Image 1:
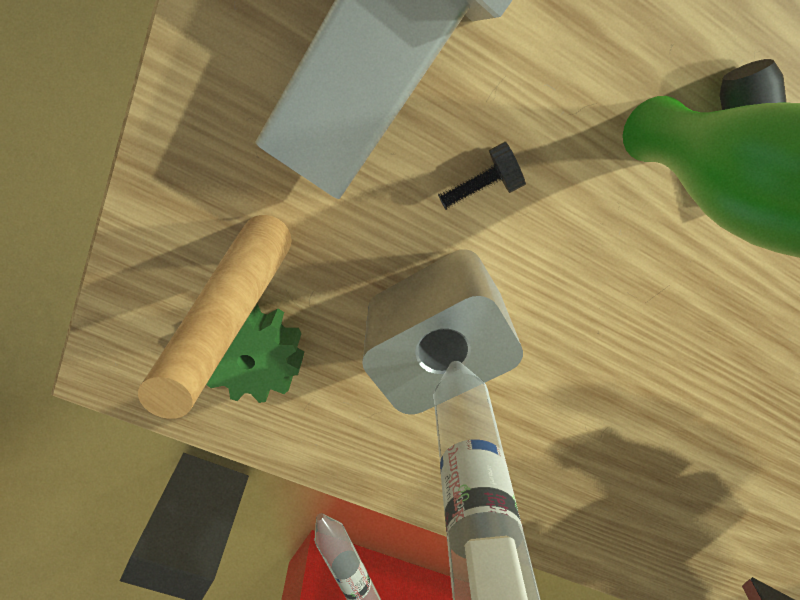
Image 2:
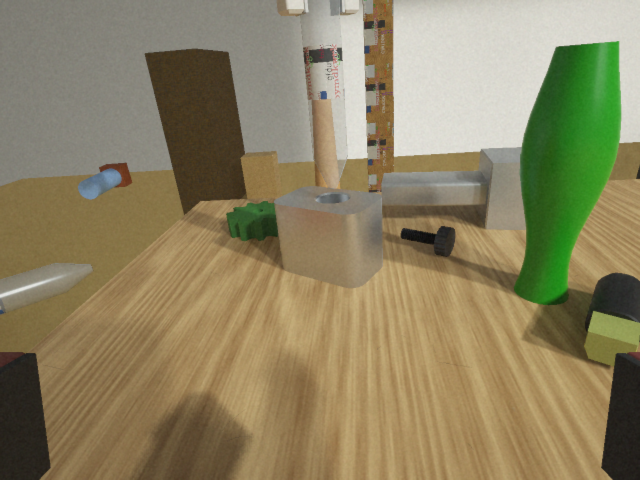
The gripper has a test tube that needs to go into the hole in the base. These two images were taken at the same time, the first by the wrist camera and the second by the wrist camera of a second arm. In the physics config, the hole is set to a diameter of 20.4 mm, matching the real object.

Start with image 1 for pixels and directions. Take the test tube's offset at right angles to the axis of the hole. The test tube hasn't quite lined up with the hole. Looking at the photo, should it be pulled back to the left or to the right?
It should be pulled back to the left.

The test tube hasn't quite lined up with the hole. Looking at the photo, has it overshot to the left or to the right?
It has overshot to the right.

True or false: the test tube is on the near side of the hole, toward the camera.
False

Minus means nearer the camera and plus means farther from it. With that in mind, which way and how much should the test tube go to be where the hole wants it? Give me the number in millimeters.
-2.3 mm

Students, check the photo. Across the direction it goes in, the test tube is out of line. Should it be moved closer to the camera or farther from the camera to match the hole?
Closer
